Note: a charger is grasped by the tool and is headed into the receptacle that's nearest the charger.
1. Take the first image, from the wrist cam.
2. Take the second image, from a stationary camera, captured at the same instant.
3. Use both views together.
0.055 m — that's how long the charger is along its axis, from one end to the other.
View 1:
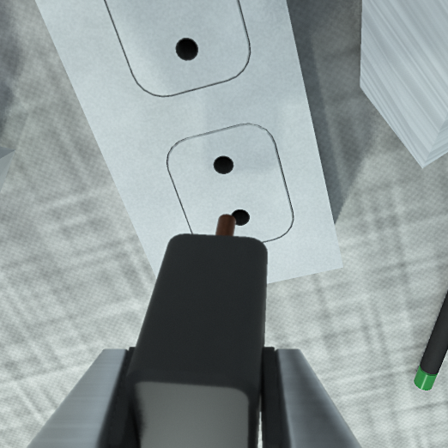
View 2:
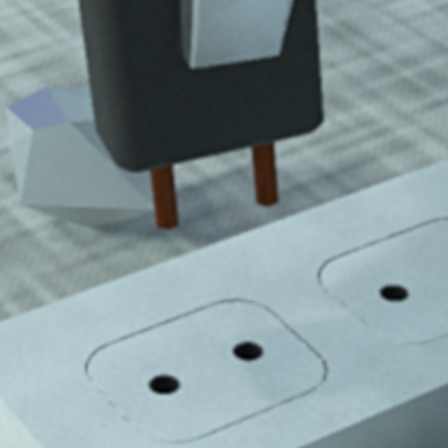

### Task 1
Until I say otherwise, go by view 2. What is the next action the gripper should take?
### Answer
Tilt the charger's back end 6 degrees to the right and 4 degrees nearer to the camera, pivoting on its leading end. Turn it 15 degrees anticlockwise, as seen from its back end. Move the charger 2 mm to the left and 1 mm nearer to the camera. Then guide it straight in.
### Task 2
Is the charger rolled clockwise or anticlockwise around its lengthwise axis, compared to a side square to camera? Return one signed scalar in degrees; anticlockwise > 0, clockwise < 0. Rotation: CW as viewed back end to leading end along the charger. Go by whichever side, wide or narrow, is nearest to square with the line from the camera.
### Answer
+15
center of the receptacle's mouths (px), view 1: (232, 192)
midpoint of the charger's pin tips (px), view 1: (227, 250)
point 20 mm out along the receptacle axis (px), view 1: (231, 226)
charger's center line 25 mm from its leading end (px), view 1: (215, 323)
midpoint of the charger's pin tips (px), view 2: (218, 214)
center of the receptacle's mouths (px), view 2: (206, 367)
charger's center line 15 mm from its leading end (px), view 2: (210, 141)
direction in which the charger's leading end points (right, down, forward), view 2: [0.07, 0.85, 0.52]
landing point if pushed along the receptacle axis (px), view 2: (215, 363)
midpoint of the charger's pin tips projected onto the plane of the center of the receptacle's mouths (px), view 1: (229, 186)
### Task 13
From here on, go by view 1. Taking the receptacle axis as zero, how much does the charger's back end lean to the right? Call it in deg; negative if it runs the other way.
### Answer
-5
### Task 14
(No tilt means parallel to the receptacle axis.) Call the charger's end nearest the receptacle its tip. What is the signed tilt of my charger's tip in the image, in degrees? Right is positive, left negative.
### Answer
5°
